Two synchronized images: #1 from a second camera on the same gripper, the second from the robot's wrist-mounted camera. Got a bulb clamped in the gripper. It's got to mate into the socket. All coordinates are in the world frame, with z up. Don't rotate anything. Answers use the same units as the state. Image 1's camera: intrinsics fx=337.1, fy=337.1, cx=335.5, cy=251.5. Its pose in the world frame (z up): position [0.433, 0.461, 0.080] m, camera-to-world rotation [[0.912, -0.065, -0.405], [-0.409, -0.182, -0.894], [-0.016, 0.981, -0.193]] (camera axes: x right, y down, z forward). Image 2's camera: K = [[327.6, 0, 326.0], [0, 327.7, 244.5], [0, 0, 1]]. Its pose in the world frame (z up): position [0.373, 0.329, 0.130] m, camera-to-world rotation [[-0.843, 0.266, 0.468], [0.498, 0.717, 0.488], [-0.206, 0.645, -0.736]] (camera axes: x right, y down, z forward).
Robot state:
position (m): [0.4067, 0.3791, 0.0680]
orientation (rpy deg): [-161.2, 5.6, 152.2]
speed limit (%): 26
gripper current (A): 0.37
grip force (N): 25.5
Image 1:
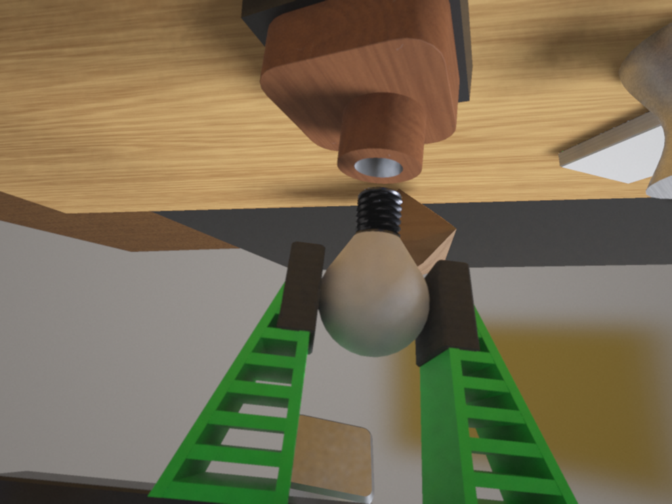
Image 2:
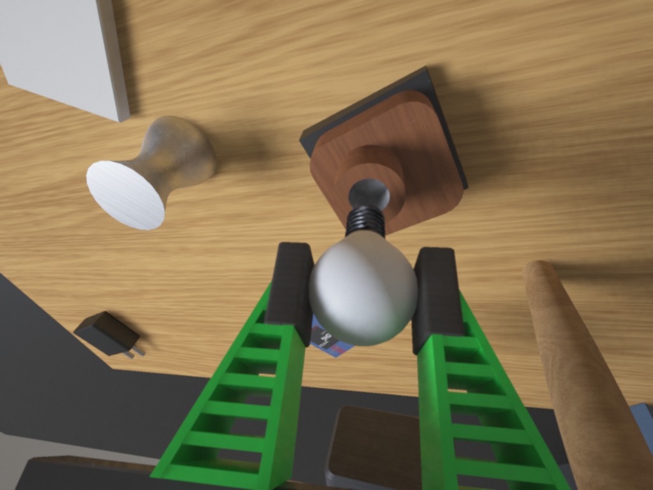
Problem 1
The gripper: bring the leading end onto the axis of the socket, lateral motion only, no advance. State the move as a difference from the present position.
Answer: [-0.0018, -0.0021, -0.0002]

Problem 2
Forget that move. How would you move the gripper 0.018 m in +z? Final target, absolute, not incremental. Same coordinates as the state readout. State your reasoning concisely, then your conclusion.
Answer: Now at [0.4067, 0.3791, 0.0680]
Move by [0.0000, 0.0000, 0.0180]
x: 0.4067 + 0.0000 = 0.4067
y: 0.3791 + 0.0000 = 0.3791
z: 0.0680 + 0.0180 = 0.0860
=> [0.4067, 0.3791, 0.0860]
